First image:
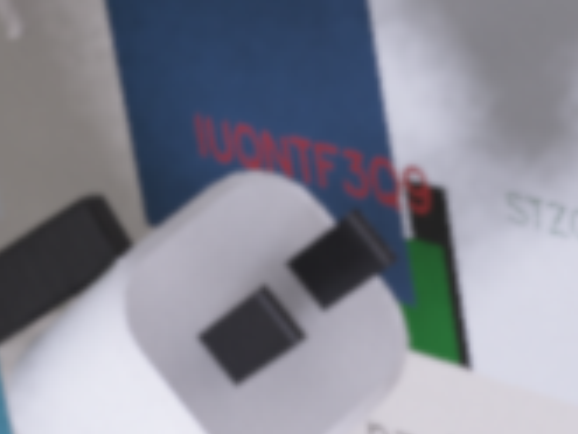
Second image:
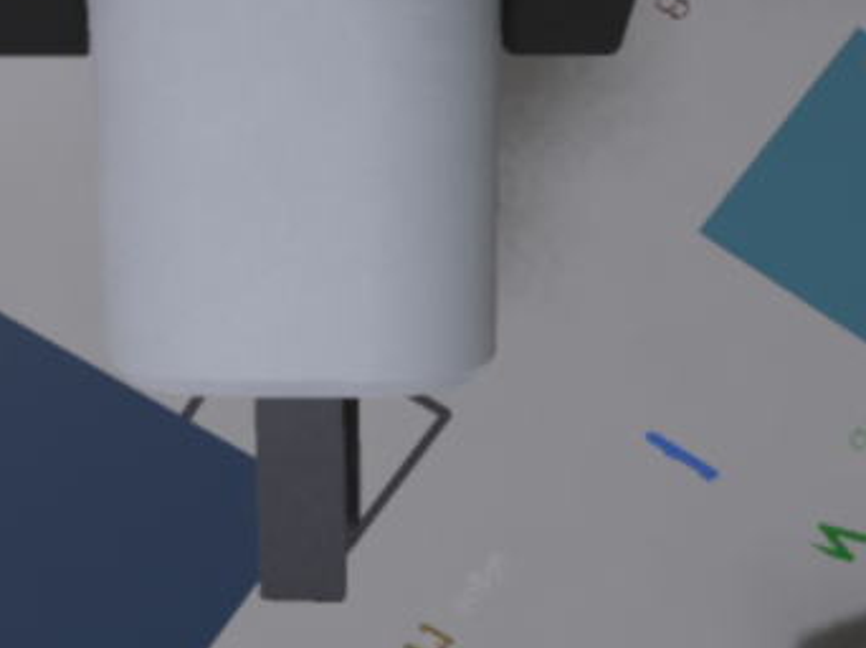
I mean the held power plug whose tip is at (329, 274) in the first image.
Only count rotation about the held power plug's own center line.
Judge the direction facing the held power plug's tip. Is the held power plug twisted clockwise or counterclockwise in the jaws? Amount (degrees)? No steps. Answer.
counterclockwise, 6.9°
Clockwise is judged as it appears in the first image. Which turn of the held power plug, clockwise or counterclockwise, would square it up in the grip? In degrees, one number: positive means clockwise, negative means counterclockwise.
6.9
